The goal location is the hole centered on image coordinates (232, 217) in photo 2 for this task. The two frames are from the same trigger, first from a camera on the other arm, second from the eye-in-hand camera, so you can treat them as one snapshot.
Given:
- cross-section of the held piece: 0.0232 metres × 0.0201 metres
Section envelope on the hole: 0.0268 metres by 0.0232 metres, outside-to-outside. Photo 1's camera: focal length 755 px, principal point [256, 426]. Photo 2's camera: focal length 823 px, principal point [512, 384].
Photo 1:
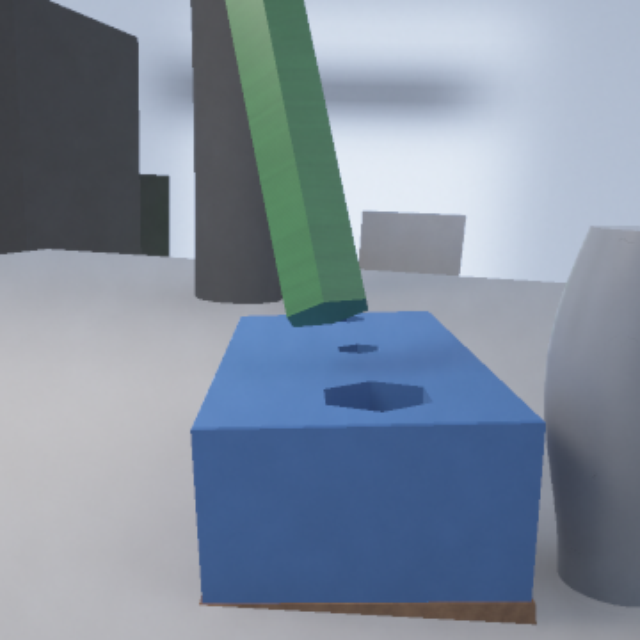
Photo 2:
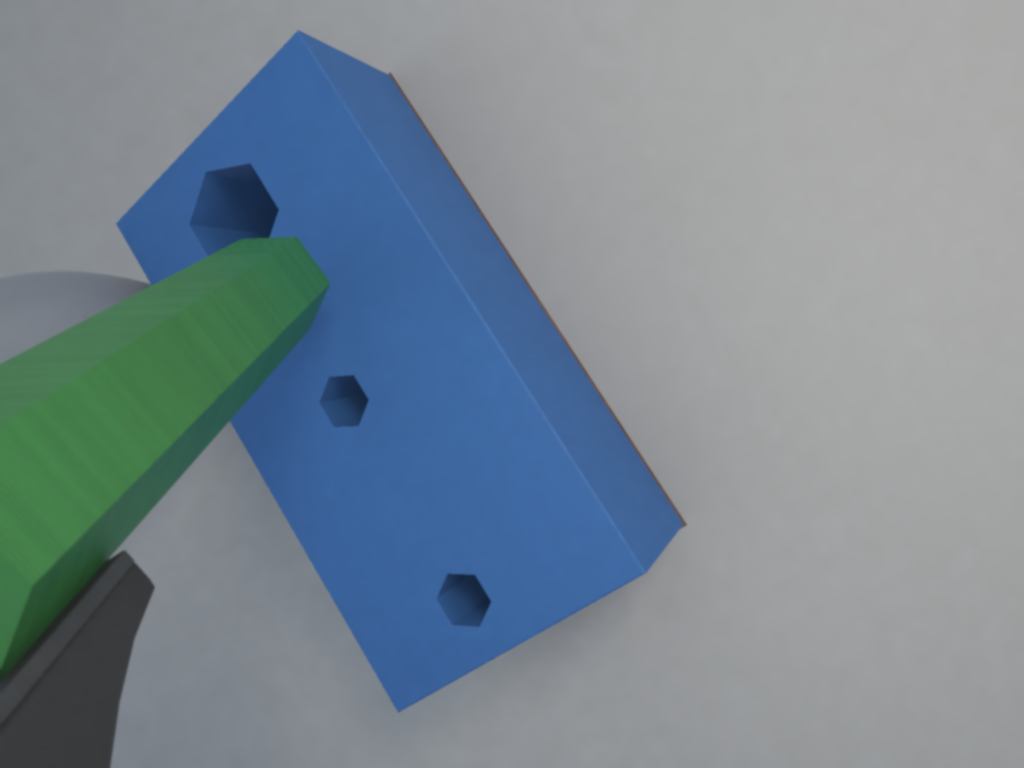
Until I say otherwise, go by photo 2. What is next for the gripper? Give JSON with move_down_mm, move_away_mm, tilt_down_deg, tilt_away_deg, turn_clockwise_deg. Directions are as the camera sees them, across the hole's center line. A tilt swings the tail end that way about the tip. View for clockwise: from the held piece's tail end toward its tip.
{"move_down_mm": -14.1, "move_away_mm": 24.9, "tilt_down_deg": -11, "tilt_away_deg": 24, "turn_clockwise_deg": -5}
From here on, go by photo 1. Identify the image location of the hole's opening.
[376, 395]
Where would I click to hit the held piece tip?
[328, 313]
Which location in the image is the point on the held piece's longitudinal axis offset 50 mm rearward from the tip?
[291, 132]
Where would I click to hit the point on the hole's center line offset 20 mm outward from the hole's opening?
[377, 306]
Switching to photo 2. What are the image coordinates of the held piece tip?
[275, 285]
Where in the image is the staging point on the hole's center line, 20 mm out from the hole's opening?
[168, 208]
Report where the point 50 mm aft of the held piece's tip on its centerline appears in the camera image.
[187, 354]
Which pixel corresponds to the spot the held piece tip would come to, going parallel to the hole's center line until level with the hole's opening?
[317, 286]
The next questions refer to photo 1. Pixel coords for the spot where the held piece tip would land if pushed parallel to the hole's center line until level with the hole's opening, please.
[328, 369]
